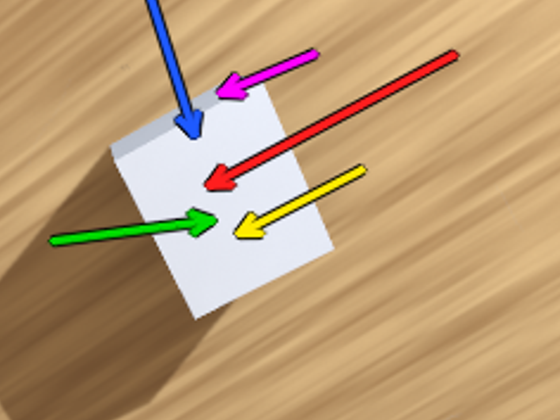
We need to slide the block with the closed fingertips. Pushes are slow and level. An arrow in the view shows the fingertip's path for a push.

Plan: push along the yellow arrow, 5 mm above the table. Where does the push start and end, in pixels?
From (361, 170) to (239, 233)

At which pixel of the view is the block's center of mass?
(215, 194)

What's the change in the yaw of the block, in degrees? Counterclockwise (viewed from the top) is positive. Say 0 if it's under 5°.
-47
